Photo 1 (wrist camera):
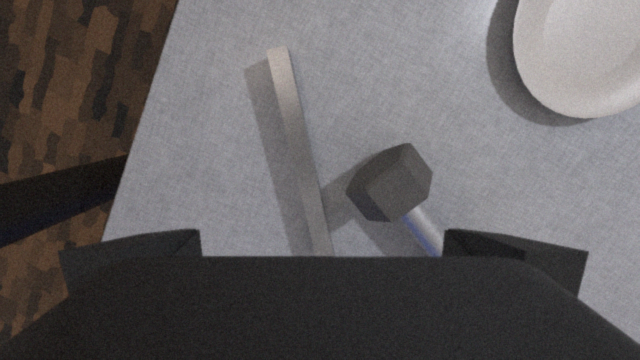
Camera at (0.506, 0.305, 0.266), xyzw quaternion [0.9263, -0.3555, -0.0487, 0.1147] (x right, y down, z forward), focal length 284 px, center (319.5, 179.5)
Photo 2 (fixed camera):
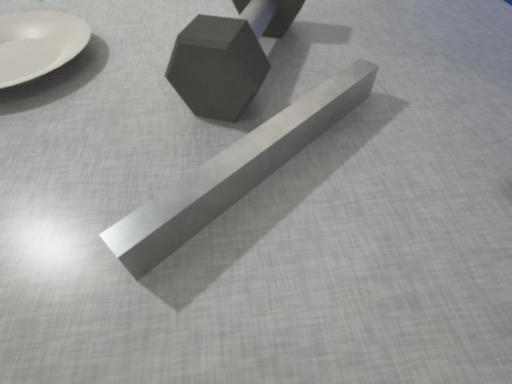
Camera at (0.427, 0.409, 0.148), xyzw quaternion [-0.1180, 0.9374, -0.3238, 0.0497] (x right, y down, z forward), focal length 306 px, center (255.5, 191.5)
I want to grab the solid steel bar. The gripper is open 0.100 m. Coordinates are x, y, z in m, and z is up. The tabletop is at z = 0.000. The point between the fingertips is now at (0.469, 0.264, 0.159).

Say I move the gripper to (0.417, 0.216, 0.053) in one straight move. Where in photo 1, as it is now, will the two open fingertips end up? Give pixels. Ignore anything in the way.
(254, 262) and (374, 262)

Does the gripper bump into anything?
No

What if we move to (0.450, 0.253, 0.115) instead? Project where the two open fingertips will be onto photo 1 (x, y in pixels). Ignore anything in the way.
(226, 241) and (397, 241)

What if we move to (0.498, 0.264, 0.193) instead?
(219, 238) and (577, 238)

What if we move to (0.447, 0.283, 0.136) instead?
(162, 224) and (364, 224)

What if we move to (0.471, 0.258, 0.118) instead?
(241, 215) and (422, 215)

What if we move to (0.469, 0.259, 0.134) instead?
(229, 228) and (428, 228)

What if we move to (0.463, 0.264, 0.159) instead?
(192, 252) and (431, 252)

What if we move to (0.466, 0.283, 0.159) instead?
(162, 218) and (409, 218)

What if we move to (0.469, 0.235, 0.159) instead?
(251, 289) and (482, 290)
